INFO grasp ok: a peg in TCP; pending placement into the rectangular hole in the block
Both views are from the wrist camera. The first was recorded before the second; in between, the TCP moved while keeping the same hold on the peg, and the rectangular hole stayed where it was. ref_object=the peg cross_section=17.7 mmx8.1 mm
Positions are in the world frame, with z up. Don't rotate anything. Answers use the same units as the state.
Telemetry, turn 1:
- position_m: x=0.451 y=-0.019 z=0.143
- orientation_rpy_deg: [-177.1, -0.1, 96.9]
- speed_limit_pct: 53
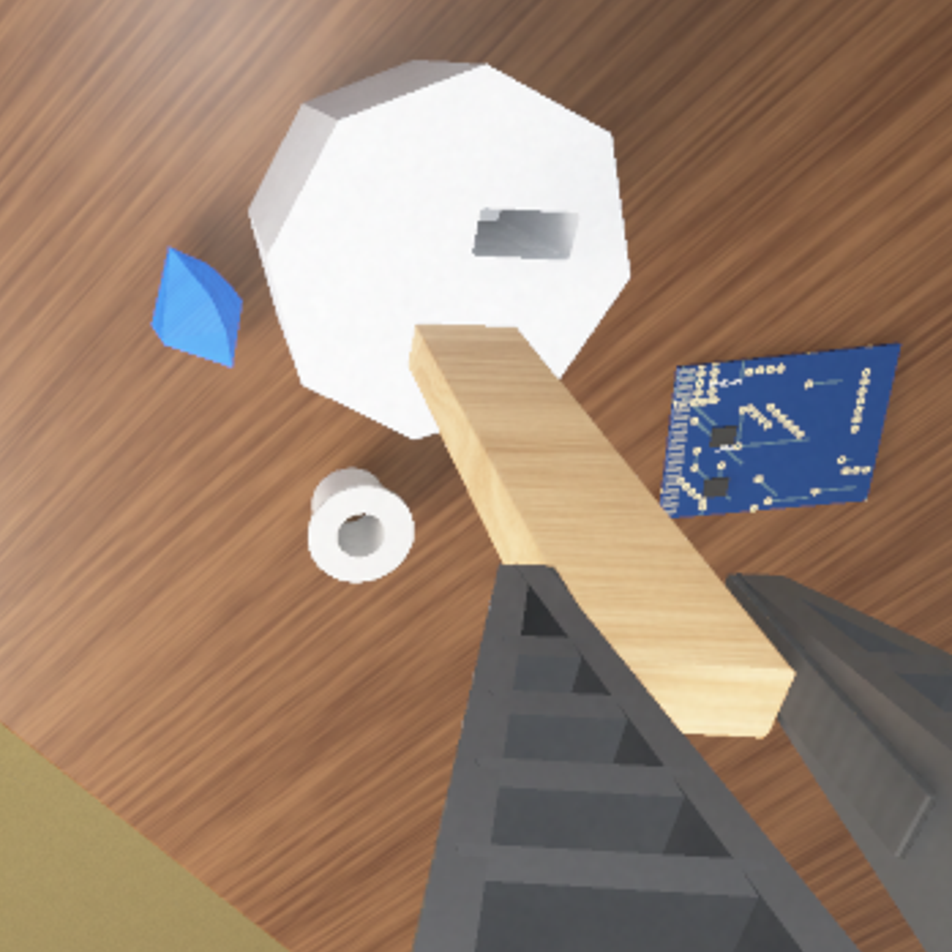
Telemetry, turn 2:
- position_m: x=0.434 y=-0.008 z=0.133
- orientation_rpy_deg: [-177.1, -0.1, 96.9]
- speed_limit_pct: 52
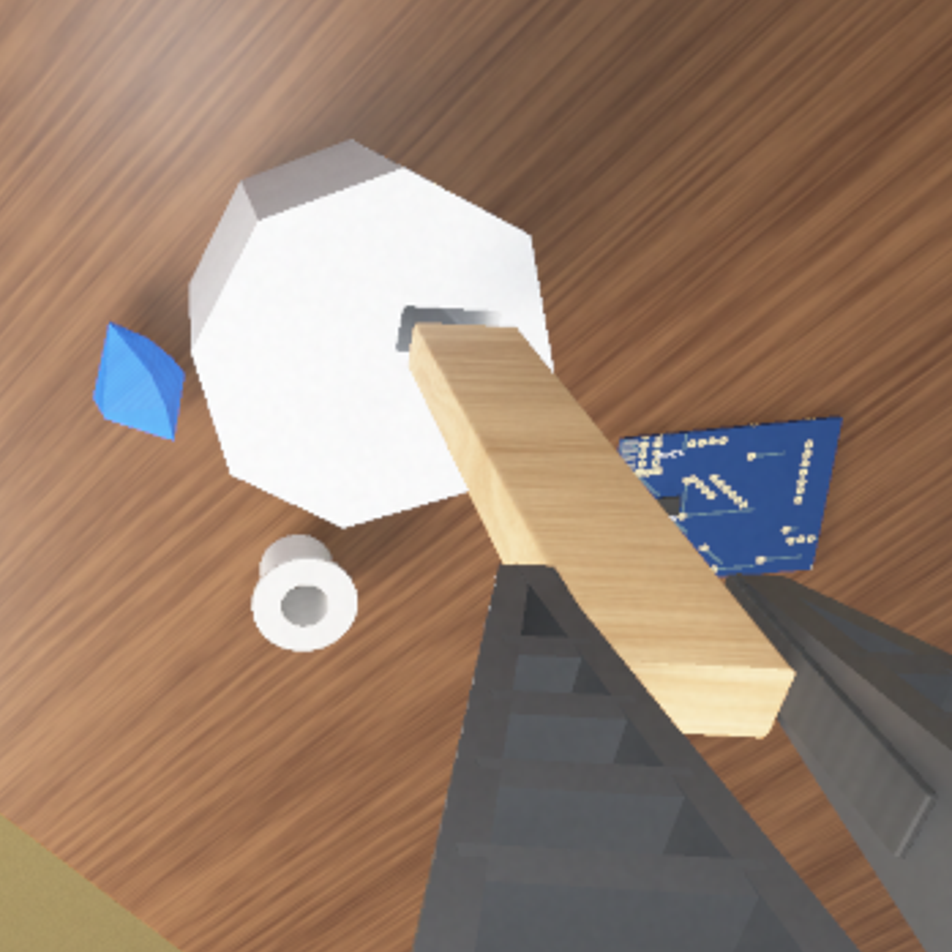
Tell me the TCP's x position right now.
0.434
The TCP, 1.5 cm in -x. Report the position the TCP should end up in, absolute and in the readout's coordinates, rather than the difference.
x=0.419 y=-0.008 z=0.133
